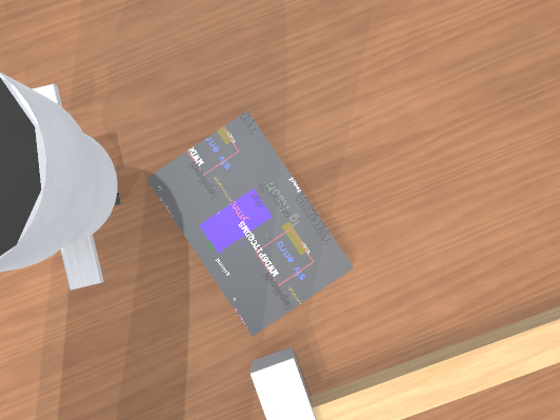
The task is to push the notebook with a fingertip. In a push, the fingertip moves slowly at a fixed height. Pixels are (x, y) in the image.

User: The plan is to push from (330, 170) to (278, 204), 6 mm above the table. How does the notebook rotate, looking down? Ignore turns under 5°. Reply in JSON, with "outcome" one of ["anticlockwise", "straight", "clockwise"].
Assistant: {"outcome": "straight"}
